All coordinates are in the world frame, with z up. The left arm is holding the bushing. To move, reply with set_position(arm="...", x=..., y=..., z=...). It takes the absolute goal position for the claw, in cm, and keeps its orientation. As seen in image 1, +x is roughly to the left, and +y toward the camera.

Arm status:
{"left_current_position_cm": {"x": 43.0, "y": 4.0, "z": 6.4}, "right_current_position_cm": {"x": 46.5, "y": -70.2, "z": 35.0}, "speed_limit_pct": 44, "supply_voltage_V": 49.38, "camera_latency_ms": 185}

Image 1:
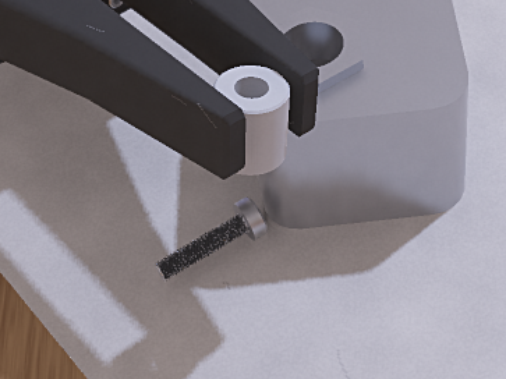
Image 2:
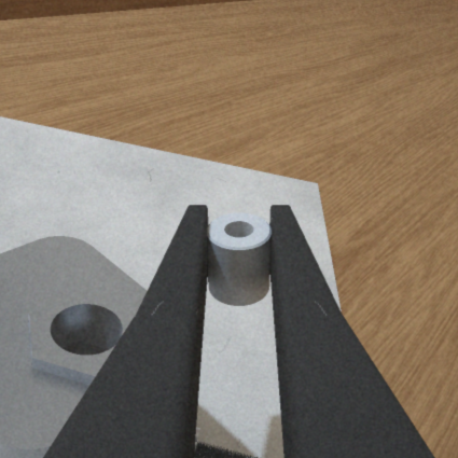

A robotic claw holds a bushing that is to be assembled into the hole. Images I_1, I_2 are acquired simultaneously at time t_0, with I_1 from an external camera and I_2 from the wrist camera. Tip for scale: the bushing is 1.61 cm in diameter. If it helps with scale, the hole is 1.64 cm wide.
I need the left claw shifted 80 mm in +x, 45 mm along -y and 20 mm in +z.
set_position(arm="left", x=51.0, y=-0.5, z=8.4)
